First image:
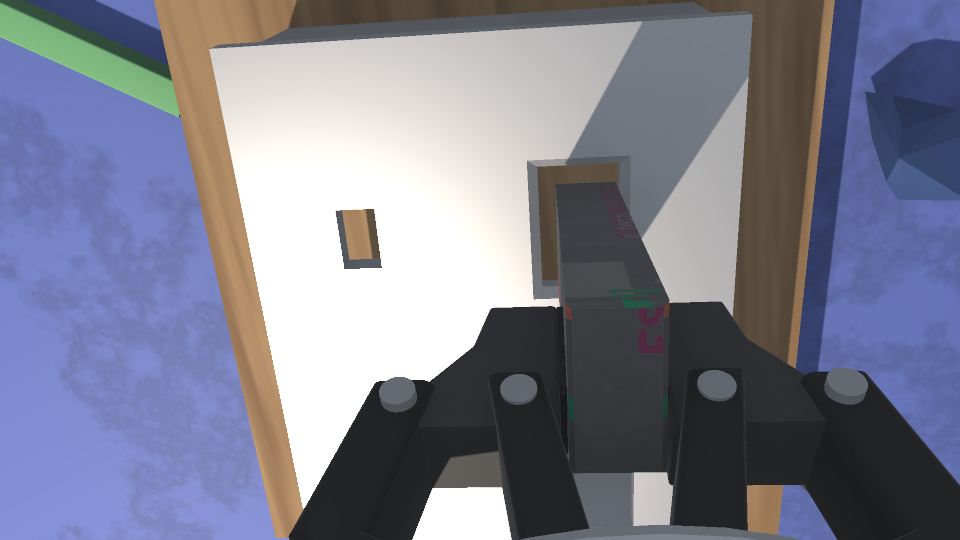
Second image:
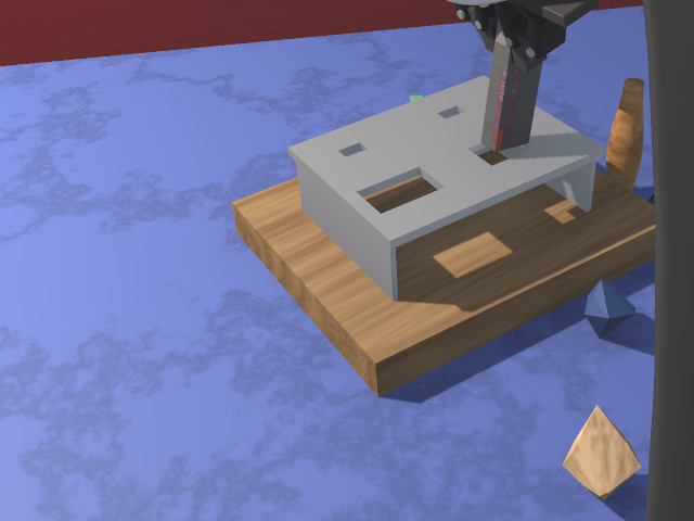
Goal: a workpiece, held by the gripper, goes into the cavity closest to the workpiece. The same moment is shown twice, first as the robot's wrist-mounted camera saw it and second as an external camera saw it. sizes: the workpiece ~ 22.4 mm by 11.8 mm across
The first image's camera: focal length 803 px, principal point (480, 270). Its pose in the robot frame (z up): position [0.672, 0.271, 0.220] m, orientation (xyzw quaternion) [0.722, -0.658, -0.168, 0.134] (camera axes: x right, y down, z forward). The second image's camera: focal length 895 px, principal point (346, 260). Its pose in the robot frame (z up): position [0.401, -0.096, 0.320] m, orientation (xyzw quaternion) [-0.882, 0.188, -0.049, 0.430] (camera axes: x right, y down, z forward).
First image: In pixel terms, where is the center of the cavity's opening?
(579, 230)
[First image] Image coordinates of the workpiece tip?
(585, 236)
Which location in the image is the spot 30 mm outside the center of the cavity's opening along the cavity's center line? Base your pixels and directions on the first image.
(587, 294)
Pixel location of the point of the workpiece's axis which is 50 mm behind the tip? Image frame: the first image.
(604, 323)
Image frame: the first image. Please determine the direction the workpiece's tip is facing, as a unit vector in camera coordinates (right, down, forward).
[0.07, -0.29, 0.95]
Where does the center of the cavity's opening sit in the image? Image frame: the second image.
(503, 147)
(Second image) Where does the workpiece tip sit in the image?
(504, 143)
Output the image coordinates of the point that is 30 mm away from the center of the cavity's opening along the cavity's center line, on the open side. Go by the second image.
(505, 96)
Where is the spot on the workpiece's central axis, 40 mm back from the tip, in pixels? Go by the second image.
(515, 72)
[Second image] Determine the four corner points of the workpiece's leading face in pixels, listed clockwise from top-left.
(482, 143), (514, 135), (526, 143), (494, 152)
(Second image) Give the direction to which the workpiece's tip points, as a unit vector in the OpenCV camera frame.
[-0.04, 0.82, 0.58]
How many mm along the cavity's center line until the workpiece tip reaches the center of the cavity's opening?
2.9 mm
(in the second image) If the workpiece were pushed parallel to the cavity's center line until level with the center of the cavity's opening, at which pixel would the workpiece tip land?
(504, 148)
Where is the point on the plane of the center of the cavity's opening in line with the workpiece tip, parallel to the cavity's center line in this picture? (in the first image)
(585, 231)
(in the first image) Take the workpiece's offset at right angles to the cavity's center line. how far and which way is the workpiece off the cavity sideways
1.1 mm right
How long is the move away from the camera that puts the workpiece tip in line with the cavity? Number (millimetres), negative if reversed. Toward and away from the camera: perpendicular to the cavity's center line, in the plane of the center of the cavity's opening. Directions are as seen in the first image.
-0.3
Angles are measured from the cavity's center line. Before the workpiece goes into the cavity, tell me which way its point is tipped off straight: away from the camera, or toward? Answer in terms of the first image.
Away
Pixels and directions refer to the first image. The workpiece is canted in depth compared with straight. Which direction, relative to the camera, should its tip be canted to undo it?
Toward the camera
